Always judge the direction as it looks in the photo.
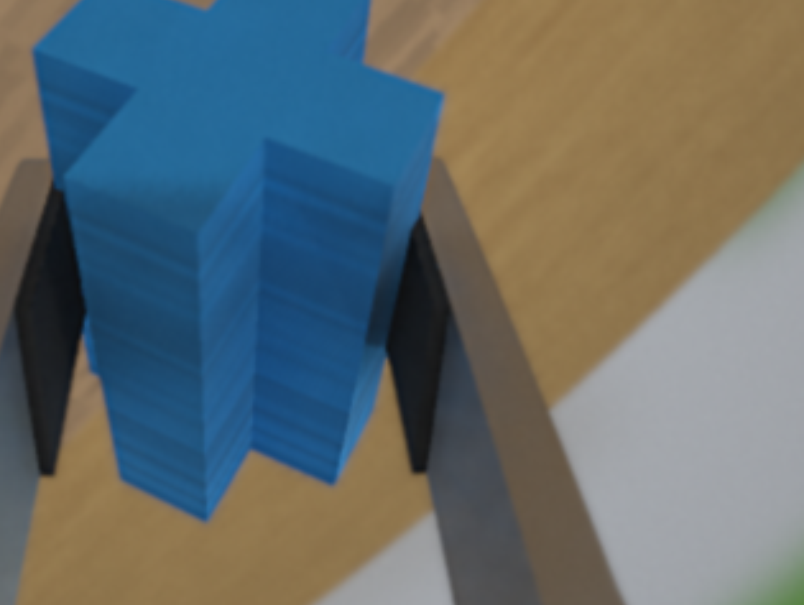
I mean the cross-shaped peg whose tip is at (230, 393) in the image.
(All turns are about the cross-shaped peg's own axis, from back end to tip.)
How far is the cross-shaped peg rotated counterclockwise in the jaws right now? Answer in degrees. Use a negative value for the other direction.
-28

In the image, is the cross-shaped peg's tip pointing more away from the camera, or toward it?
Away

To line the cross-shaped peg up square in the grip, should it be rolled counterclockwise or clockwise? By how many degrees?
Counterclockwise, 28°
